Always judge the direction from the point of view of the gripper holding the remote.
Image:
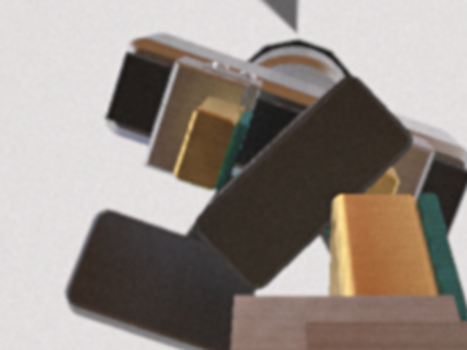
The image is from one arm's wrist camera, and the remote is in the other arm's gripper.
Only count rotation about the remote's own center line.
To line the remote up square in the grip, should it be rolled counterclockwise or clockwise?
Clockwise
